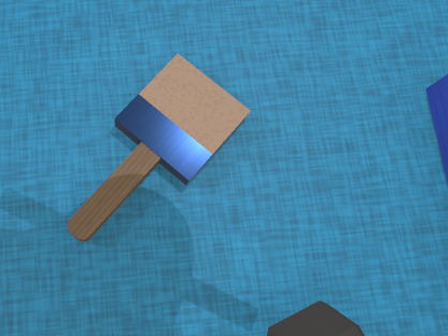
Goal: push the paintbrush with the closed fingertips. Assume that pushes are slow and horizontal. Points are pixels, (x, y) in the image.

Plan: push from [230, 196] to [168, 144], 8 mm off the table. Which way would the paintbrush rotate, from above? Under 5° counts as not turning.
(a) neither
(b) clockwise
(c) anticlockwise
a
